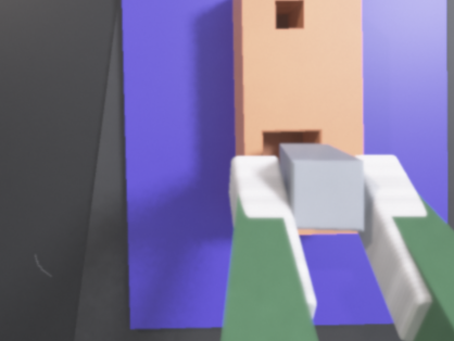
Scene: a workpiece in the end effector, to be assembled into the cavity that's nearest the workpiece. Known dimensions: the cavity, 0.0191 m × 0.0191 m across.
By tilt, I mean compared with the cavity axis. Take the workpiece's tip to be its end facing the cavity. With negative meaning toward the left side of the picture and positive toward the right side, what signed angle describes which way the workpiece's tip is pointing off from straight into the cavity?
+9°

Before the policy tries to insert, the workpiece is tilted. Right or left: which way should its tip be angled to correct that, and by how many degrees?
Left, 9 degrees

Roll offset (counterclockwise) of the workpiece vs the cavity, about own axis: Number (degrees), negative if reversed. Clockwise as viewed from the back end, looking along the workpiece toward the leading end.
-1

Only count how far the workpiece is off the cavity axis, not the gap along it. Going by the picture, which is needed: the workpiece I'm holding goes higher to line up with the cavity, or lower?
higher

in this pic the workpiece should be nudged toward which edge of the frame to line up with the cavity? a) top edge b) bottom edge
a
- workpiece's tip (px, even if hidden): (303, 167)
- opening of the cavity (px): (291, 160)
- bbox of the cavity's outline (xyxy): [262, 130, 321, 189]
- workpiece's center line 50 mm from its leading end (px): (325, 194)
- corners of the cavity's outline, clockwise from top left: (262, 132), (320, 130), (321, 188), (263, 189)
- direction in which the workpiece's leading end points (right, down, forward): [0.16, -0.04, 0.99]
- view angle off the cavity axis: 14°
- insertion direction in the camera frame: [0.00, -0.03, 1.00]

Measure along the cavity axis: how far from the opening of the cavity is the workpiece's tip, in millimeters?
Unclear when looking along the axis: probably 0 to 13 mm. A side view would help.
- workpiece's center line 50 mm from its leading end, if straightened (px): (363, 192)
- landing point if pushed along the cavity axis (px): (296, 164)
